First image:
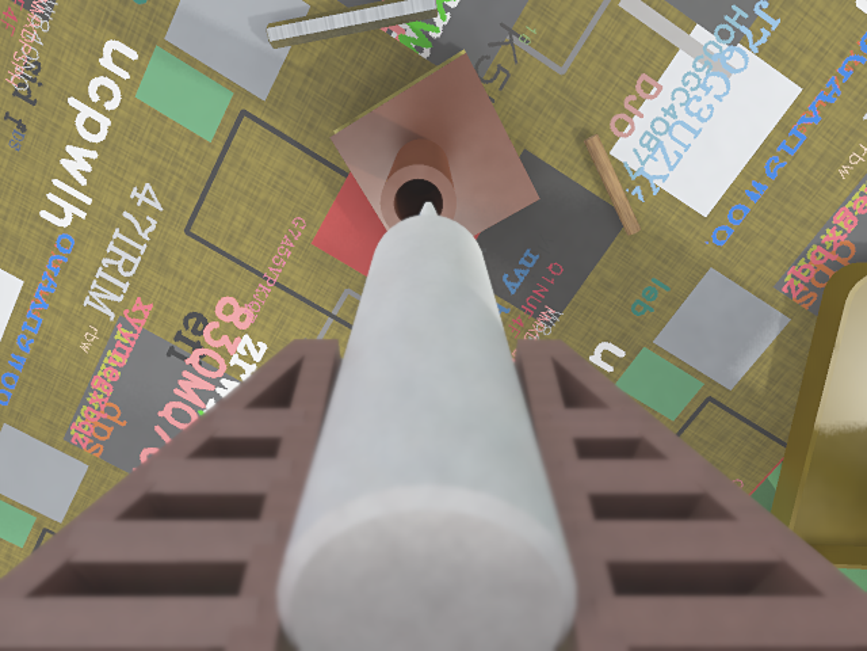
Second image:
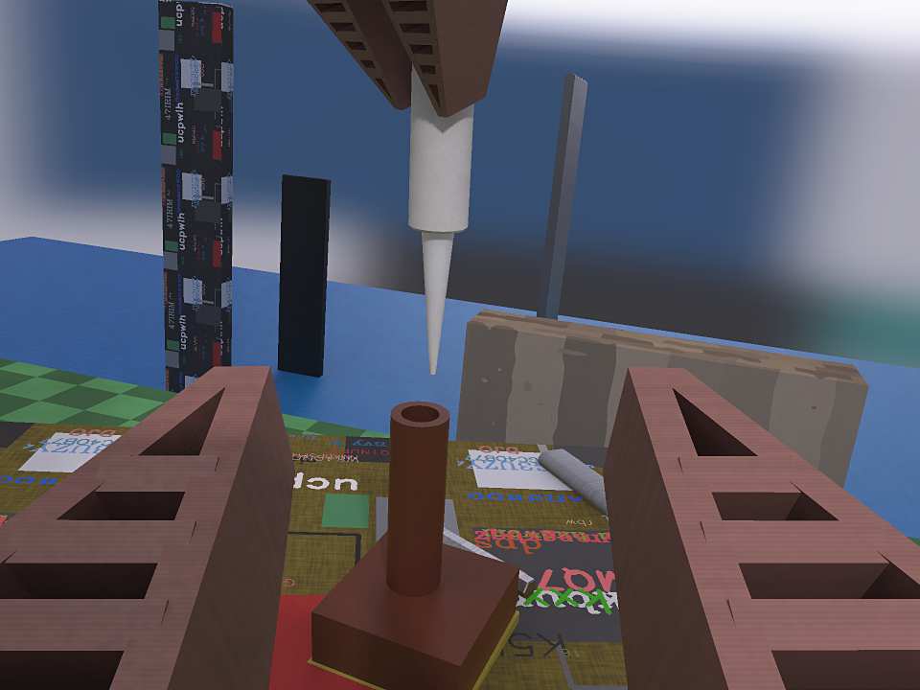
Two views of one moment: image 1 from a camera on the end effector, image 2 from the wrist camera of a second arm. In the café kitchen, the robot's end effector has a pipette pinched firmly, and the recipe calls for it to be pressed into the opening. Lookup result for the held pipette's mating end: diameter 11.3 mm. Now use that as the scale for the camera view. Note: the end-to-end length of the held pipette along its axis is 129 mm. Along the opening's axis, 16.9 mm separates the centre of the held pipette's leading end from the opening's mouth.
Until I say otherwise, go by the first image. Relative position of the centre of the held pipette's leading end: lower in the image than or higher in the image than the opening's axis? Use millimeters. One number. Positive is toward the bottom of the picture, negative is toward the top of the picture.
-3
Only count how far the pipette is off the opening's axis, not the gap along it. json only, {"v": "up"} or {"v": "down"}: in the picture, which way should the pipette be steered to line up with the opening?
{"v": "down"}
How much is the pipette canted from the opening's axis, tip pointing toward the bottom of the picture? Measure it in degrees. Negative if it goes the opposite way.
-1
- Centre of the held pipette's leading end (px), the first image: (428, 206)
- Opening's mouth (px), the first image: (418, 203)
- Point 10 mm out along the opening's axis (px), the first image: (417, 211)
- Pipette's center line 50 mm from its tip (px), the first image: (428, 262)
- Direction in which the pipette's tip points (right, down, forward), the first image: [-0.01, -0.39, 0.92]
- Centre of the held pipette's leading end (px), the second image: (432, 373)
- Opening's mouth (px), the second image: (420, 413)
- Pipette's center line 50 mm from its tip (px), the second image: (437, 238)
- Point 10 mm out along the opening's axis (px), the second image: (421, 389)
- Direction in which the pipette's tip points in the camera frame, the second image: [-0.04, 0.93, 0.36]
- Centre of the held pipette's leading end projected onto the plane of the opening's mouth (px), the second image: (430, 415)
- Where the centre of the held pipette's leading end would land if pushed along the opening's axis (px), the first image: (428, 194)
